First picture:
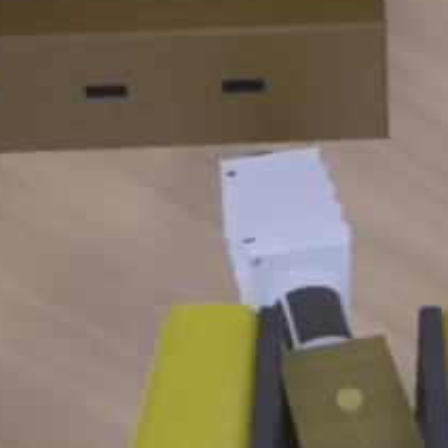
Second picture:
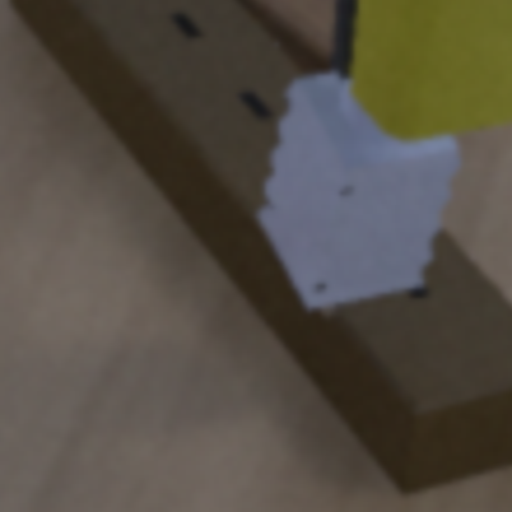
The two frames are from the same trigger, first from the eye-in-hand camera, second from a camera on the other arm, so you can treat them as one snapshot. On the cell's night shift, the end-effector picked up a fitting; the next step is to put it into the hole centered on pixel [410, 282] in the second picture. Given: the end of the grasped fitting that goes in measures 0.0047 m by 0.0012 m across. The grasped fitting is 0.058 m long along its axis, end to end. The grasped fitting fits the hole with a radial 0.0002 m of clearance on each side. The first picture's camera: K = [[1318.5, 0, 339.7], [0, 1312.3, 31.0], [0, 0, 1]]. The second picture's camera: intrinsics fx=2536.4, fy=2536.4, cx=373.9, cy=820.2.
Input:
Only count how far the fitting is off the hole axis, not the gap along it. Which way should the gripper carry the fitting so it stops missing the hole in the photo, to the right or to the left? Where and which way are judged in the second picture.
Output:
It should carry it to the right.
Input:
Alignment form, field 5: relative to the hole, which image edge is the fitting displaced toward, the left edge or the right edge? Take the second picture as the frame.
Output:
Left edge
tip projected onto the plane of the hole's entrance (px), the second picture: (323, 312)
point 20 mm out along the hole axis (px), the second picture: (432, 107)
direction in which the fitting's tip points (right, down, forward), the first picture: [-0.23, -0.51, 0.83]
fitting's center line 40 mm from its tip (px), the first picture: (328, 375)
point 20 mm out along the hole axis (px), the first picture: (233, 186)
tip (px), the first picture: (259, 154)
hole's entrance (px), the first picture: (243, 86)
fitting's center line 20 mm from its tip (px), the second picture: (364, 162)
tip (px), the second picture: (324, 308)
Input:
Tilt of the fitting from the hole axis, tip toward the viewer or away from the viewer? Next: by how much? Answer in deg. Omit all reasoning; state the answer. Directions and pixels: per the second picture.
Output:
away, 11°
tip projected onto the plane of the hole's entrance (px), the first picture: (259, 152)
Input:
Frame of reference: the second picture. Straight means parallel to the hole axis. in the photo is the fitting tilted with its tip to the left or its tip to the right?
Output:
left
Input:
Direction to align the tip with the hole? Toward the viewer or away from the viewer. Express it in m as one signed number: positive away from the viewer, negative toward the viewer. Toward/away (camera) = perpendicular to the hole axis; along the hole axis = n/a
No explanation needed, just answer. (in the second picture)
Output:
0.0067
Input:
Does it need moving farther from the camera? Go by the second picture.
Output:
Yes.
